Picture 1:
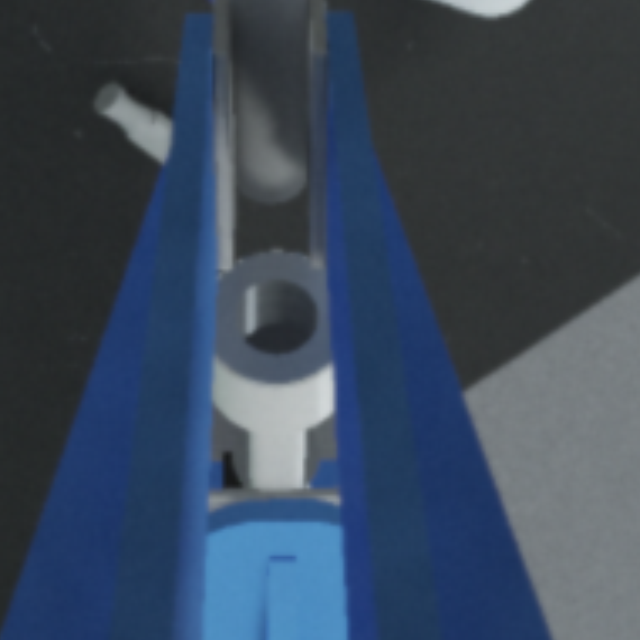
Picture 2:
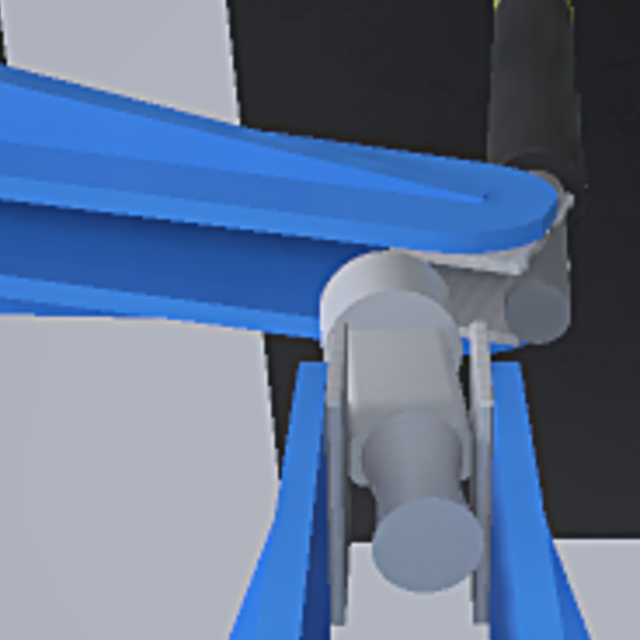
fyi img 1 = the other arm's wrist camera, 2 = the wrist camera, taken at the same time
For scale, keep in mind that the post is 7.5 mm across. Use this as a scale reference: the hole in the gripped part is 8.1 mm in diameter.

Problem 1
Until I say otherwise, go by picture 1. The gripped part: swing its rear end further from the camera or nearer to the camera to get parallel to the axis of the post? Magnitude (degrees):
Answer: Nearer, 9°
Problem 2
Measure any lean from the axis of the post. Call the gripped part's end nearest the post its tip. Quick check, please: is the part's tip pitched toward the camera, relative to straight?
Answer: Yes
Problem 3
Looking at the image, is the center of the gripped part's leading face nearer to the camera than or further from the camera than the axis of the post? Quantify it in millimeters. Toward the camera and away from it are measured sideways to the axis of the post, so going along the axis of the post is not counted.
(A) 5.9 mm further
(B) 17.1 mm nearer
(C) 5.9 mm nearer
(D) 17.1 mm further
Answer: B
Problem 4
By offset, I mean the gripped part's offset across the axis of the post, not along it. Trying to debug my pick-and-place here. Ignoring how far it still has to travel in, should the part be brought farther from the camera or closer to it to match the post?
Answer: Farther
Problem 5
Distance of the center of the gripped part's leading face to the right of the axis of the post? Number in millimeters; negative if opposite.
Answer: 0.5
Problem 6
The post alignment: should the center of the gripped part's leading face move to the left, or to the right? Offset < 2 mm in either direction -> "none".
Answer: none
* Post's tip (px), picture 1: (270, 175)
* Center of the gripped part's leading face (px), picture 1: (276, 316)
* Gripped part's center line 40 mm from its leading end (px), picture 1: (276, 481)
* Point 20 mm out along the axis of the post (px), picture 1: (272, 293)
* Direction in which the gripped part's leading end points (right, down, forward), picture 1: [0.02, -0.64, -0.77]
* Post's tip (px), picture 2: (537, 313)
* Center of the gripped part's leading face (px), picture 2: (385, 310)
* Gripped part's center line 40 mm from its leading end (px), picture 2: (419, 497)
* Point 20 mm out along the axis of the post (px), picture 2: (539, 396)
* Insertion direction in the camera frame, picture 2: [0.04, -0.46, 0.89]
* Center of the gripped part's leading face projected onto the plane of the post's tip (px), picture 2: (386, 306)
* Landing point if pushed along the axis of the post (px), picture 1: (276, 308)
